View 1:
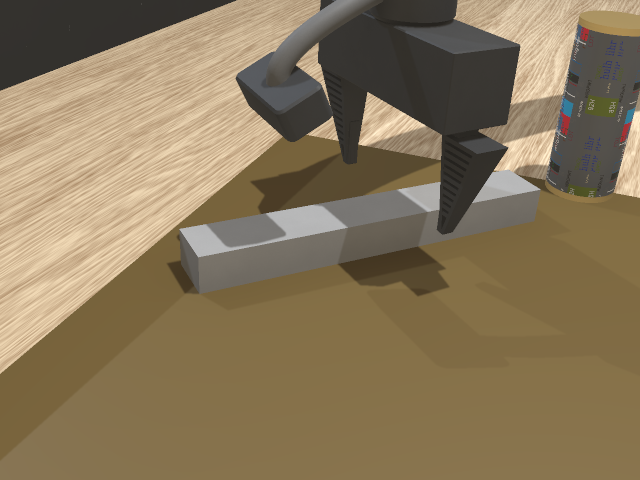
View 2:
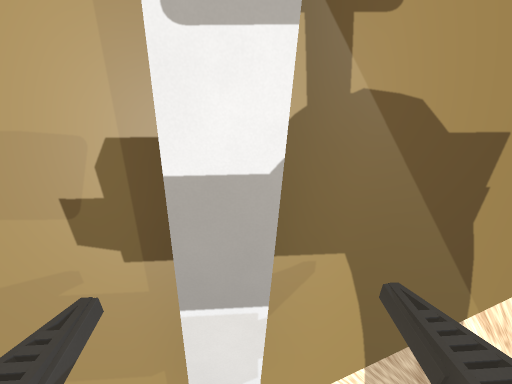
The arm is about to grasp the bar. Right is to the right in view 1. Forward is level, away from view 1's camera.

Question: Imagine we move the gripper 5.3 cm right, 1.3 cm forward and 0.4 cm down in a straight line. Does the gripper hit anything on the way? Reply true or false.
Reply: false
